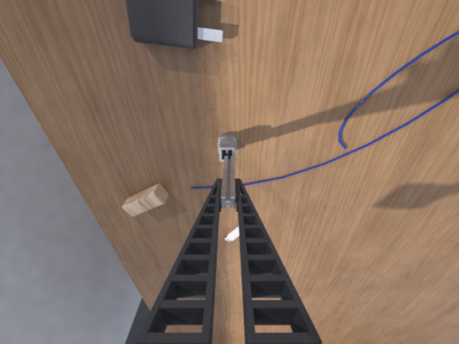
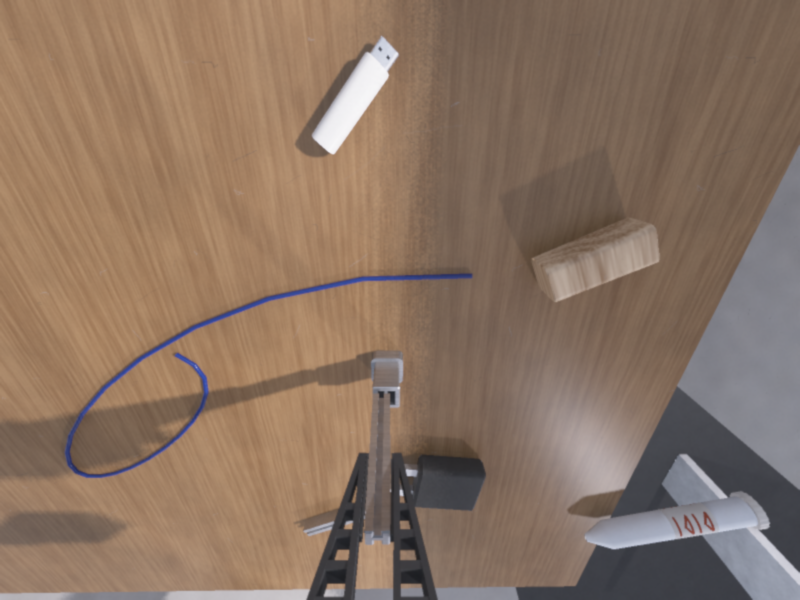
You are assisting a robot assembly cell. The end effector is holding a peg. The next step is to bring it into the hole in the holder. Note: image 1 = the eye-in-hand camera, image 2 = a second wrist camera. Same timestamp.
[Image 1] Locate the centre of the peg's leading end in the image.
[229, 160]
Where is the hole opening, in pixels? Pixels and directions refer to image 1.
[227, 154]
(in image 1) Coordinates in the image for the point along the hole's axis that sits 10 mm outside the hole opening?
[227, 160]
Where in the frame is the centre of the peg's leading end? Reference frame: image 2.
[381, 398]
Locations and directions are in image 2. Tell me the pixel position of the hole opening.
[386, 397]
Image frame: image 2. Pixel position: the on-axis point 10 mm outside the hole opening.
[385, 413]
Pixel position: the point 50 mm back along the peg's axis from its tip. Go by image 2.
[378, 515]
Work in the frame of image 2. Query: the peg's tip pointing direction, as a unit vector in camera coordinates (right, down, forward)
[-0.02, -0.48, 0.87]
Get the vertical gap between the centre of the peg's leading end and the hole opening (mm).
3.6 mm
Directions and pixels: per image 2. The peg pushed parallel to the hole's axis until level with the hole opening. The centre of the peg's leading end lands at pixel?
[382, 393]
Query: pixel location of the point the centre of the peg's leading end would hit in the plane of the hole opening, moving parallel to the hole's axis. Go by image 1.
[229, 158]
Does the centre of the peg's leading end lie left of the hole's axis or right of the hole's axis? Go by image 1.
Right
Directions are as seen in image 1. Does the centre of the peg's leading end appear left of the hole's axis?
No
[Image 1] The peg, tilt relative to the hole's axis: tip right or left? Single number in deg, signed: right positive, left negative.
1
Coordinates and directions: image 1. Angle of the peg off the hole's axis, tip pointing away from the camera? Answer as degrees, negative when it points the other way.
3
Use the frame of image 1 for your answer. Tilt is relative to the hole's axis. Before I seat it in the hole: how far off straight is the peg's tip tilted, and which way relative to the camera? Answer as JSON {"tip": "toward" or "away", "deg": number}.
{"tip": "away", "deg": 3}
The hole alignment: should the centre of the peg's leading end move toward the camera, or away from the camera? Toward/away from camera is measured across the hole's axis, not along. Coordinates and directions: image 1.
Toward
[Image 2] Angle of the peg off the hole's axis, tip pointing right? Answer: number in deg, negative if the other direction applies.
-1
